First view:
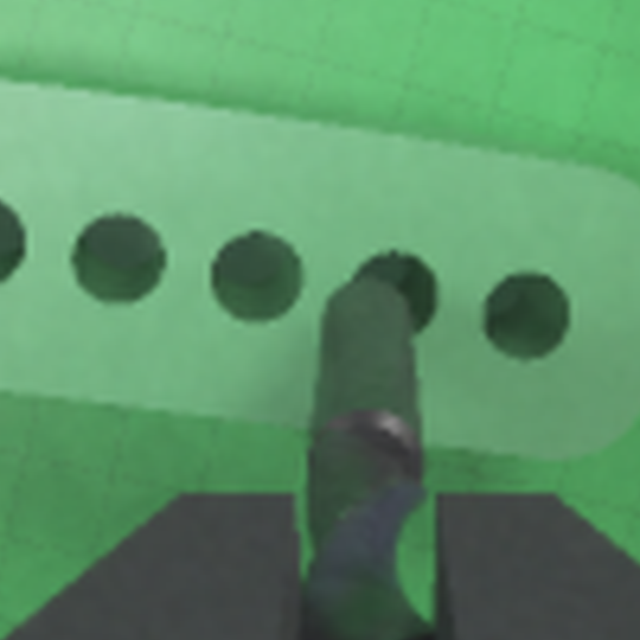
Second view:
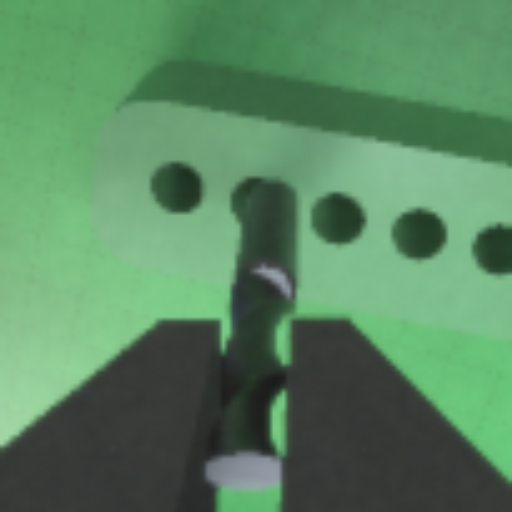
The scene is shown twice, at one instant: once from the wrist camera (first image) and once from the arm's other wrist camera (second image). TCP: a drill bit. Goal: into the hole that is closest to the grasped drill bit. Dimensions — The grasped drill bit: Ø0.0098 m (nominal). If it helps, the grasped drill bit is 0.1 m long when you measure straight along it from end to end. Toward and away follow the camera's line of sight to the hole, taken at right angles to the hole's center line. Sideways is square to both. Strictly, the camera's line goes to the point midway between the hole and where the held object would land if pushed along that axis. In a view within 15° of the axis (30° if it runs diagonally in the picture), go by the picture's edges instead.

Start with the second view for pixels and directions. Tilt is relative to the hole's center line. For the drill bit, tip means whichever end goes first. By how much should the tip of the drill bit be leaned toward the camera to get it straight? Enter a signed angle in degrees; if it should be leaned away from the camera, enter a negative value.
6.6°
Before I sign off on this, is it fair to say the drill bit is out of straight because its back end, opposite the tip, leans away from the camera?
No
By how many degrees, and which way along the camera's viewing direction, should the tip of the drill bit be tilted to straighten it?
6.6° toward the camera
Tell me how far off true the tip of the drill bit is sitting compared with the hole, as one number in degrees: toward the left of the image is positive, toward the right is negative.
4.5°
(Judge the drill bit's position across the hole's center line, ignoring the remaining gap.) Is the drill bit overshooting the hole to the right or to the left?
right
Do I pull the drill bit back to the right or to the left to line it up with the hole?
left
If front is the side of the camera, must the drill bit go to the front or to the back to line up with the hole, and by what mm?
To the back, 2.9 mm.
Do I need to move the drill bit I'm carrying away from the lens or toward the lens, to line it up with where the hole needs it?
I need to move it away from the lens.
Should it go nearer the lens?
No
